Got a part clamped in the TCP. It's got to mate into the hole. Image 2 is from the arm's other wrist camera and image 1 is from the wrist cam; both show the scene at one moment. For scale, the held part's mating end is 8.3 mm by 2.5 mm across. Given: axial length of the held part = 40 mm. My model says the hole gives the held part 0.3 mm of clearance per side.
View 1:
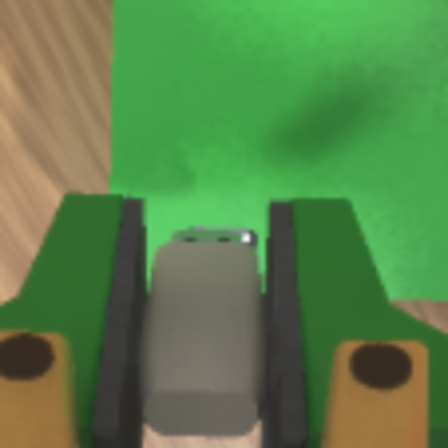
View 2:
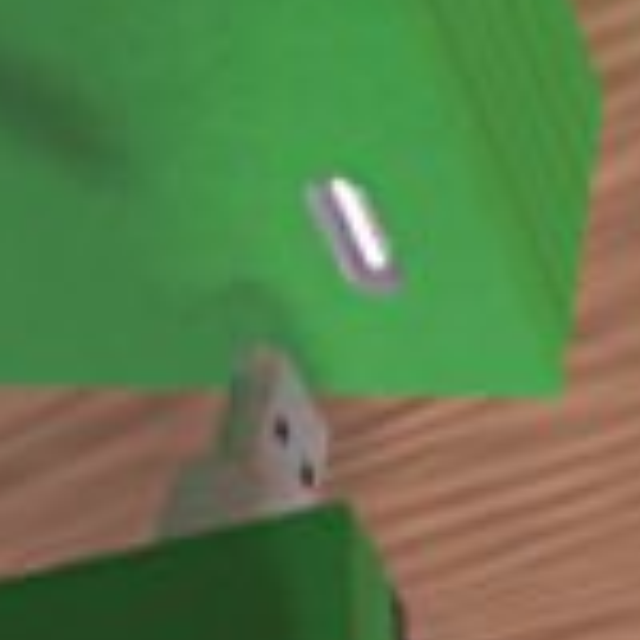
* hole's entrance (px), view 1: [221, 240]
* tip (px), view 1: [206, 240]
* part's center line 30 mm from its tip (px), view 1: [202, 359]
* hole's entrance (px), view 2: [356, 238]
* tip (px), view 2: [285, 390]
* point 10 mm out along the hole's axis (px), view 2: [315, 417]
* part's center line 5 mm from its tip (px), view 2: [262, 484]
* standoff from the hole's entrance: 7.5 mm
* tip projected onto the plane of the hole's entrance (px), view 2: [316, 259]
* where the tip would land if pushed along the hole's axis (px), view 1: [207, 218]
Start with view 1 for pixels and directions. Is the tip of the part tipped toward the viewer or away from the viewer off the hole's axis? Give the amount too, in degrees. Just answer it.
0°
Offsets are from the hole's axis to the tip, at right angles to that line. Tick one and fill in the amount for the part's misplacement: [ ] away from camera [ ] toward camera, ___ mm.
Toward camera, 2.7 mm
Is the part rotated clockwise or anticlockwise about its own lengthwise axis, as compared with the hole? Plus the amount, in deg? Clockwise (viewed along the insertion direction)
anticlockwise, 1°
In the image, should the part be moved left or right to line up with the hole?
Right
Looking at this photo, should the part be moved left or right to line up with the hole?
It should be moved right.
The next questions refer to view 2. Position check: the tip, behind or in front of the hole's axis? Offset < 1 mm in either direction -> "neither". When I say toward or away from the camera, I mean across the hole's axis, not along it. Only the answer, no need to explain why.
behind
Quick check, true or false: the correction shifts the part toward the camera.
True
